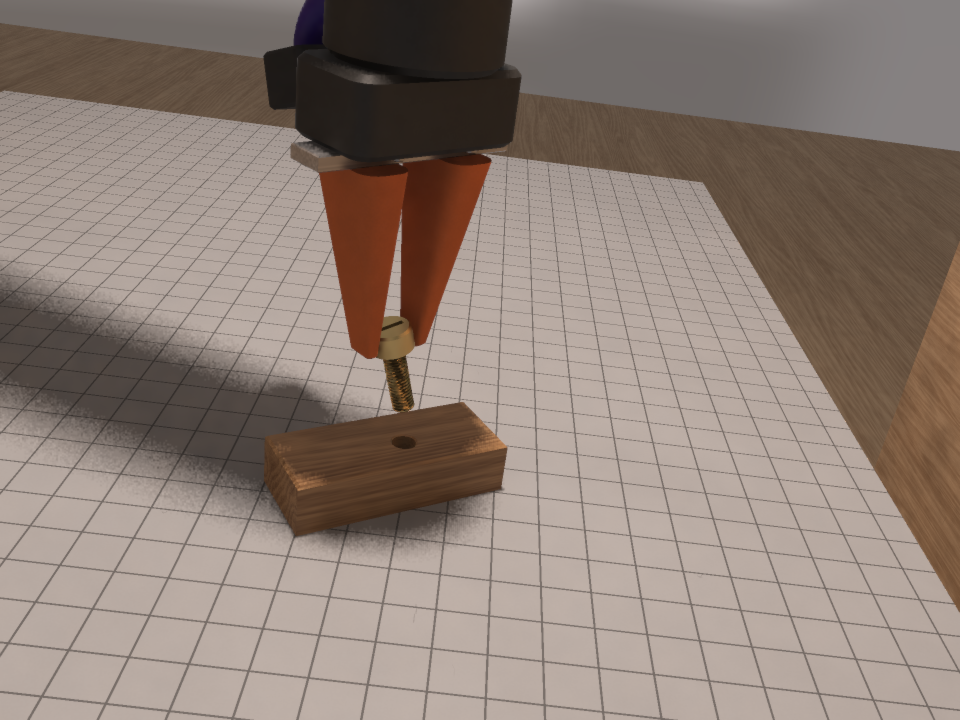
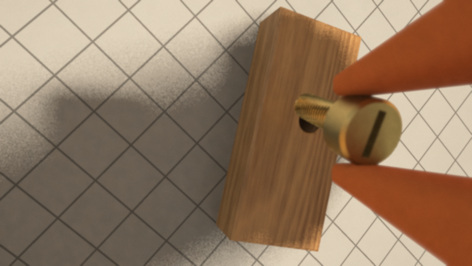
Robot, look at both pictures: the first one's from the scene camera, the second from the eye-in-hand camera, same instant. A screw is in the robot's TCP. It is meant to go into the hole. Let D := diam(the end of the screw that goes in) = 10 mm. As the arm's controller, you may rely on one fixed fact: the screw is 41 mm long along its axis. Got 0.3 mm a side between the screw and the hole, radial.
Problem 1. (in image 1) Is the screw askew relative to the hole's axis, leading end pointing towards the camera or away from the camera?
Away

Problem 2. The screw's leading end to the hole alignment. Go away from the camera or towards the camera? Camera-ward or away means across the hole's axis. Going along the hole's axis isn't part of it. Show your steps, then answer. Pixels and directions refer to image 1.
Image 1: leading end at (403, 406), hole at (404, 441)
Image 2: leading end at (305, 105), hole at (310, 120)
Let g be the gap along the axis, d the offset away from image 1's camera, and s the offset to the right in image 1
s ≈ -1.8 mm
In image 1 it looks 15.2 mm out along the axis: 0.84 g + 0.54 d = 15.2
In image 2 it looks -1.7 mm out along the axis: 0.51 g - 0.63 d + 0.59 s = -1.7
Solving: g = 11.5 mm, d = 10.3 mm
Final answer: Towards

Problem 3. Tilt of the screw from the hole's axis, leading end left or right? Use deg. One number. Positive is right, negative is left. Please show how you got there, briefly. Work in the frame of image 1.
Leading end at (403, 406)
30 mm back along its center line: (392, 349)
If it were straight, that would be at (409, 345)
The difference has a component of 16.0 px left
At about 2.4 px/mm, that's 16.0 / 2.4 = 6.7 mm
Its tail end leans asin(6.7 / 30) = 13° that way, so its leading end points right
Final answer: 13

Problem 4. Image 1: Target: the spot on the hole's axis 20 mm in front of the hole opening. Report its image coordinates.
(408, 401)

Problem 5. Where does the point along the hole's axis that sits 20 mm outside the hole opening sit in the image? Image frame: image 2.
(339, 119)

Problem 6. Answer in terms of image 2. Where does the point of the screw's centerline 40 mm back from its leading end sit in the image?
(371, 133)

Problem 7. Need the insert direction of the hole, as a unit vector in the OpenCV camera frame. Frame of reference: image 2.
[-0.31, -0.02, 0.95]

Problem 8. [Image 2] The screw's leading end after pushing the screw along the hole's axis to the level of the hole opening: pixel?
(291, 107)

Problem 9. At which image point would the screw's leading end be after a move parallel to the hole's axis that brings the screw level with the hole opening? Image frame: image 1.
(401, 428)
